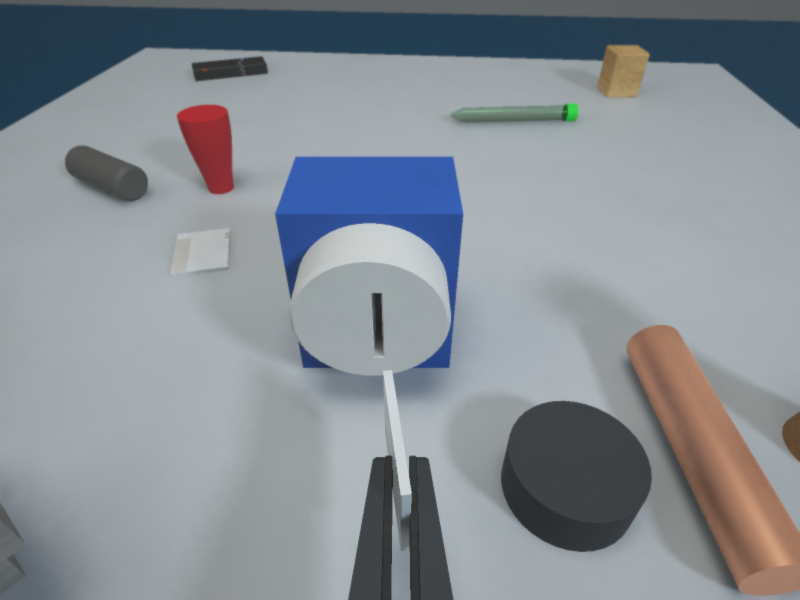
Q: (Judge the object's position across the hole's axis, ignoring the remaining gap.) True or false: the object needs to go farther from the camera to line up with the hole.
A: False
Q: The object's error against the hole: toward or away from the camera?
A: Away
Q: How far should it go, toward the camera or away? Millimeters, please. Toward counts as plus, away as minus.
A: +2.6 mm
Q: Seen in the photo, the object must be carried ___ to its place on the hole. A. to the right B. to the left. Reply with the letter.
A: B
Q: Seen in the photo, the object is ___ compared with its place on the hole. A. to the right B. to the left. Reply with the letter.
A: A
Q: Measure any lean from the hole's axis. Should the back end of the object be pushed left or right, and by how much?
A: Left, 8°
